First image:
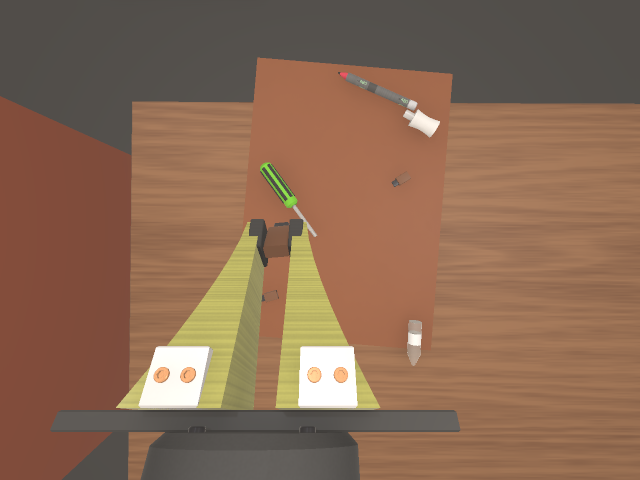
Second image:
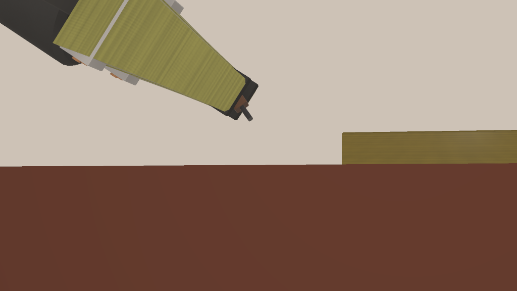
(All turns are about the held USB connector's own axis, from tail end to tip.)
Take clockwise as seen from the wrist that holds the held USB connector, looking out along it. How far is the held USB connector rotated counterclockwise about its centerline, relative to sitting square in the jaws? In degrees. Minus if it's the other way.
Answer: 6
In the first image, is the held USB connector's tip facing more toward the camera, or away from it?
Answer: Away
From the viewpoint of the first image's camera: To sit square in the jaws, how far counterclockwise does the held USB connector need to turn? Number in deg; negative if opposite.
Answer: -6
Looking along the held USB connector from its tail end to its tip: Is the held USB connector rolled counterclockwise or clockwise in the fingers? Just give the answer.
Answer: Counterclockwise
